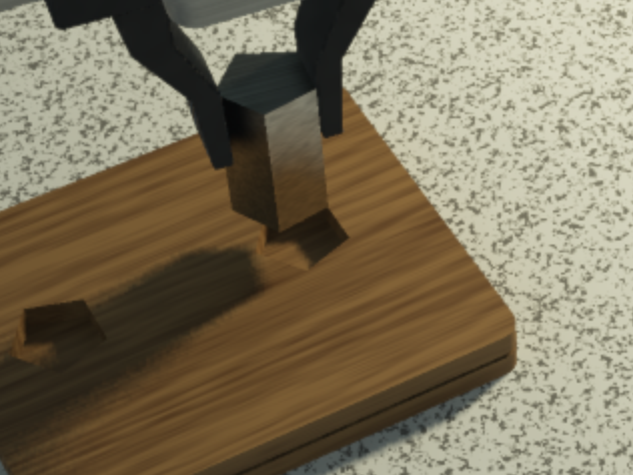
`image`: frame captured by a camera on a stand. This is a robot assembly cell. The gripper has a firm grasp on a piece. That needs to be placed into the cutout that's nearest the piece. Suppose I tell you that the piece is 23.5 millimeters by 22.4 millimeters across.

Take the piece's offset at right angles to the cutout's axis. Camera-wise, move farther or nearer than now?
Farther
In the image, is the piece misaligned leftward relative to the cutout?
Yes
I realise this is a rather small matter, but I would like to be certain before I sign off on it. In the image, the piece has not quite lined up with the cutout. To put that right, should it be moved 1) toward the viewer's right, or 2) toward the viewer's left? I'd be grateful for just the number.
1
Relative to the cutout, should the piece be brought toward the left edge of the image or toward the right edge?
It should be brought toward the right edge.
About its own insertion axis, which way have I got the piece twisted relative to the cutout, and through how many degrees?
Clockwise, through 8 degrees.
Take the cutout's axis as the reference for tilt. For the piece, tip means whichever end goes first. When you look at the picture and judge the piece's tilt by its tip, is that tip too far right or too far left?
The tip is too far left.
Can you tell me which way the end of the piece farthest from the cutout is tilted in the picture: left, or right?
Right
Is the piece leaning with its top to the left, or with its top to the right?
Top to the right
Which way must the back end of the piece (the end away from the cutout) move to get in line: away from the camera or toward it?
Toward it
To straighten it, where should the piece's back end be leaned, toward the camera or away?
It should be leaned toward the camera.
